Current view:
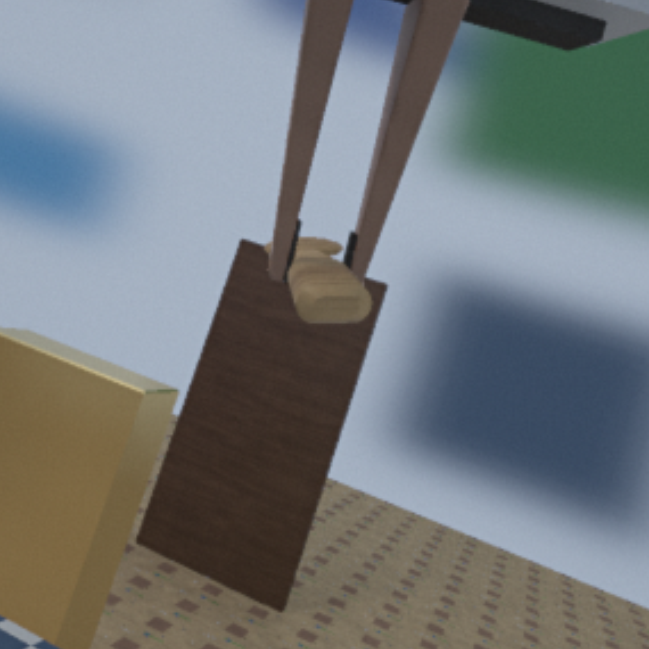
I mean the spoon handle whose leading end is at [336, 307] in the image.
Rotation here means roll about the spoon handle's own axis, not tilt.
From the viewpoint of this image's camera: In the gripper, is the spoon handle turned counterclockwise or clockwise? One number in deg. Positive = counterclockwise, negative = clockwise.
+13.8
